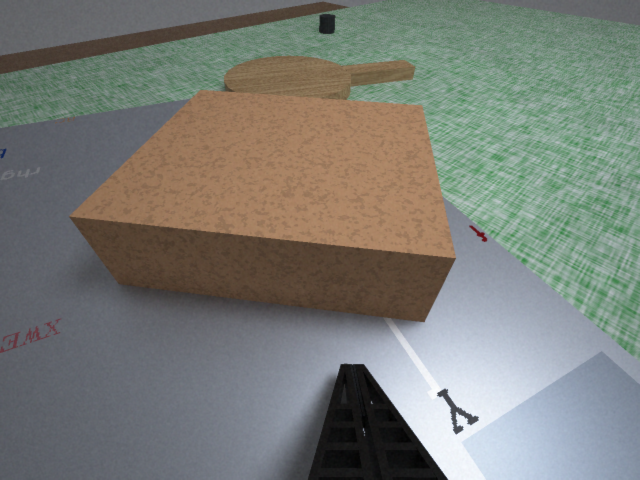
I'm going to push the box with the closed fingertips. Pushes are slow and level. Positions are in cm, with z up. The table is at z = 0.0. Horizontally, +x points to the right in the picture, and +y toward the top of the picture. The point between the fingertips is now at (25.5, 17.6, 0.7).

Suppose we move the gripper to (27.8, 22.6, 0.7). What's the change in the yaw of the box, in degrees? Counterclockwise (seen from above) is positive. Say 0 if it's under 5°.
10

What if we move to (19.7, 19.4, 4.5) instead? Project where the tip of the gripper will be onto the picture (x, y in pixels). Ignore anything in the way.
(195, 275)

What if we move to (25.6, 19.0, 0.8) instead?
(354, 337)
